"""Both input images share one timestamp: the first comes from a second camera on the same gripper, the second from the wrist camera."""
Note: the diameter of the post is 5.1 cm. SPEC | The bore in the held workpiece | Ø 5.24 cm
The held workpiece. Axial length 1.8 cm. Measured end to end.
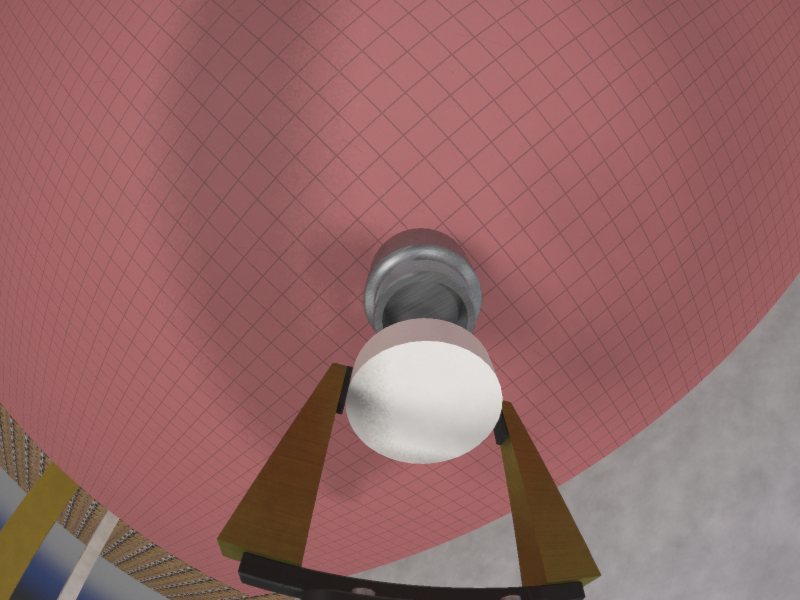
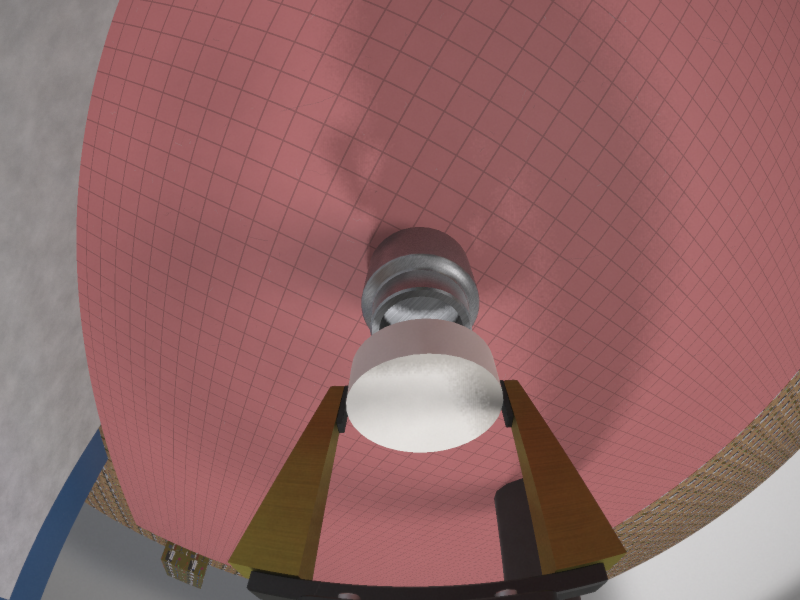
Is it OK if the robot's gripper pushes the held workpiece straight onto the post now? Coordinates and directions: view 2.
No. Swing the held workpiece's back end 2 degrees towards the camera, pivoting on its leading end. Shift the held workpiece 8 mm away from the camera. Then push it straight on.
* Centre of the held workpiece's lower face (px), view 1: (423, 382)
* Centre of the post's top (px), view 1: (425, 321)
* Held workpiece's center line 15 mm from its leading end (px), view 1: (424, 405)
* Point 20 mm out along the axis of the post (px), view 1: (427, 342)
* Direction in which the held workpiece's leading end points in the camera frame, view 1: [0.03, -0.36, 0.93]
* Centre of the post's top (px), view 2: (421, 332)
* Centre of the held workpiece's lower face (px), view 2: (423, 375)
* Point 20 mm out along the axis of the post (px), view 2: (422, 359)
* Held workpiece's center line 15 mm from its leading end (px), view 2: (424, 404)
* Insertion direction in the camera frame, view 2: [0.03, -0.52, 0.85]
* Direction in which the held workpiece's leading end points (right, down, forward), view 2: [0.01, -0.56, 0.83]
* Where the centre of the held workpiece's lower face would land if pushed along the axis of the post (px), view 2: (421, 319)
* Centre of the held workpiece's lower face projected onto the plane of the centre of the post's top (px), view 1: (419, 335)

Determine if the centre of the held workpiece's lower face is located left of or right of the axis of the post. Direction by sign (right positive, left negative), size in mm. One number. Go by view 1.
-3

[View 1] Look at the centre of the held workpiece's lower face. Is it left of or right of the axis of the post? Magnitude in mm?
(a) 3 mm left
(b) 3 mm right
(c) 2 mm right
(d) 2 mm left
a
